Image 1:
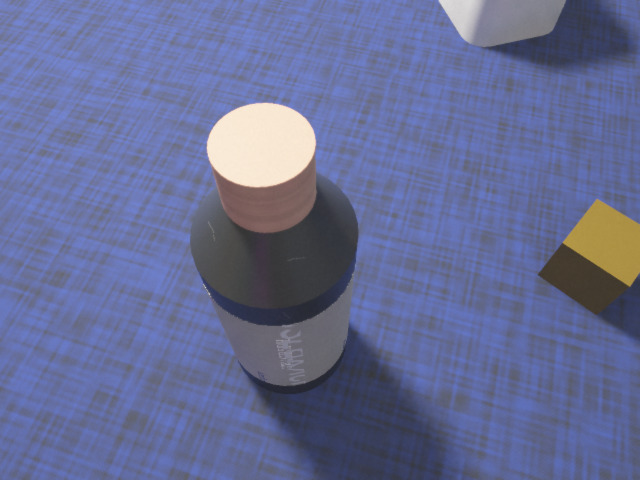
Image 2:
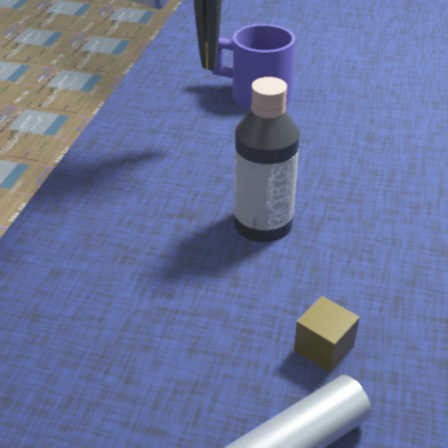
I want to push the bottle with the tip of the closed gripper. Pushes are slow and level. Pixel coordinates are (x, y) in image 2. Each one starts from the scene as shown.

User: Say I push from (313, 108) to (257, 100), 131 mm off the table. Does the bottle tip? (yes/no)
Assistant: yes

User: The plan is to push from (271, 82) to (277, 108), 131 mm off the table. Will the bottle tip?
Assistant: Yes.
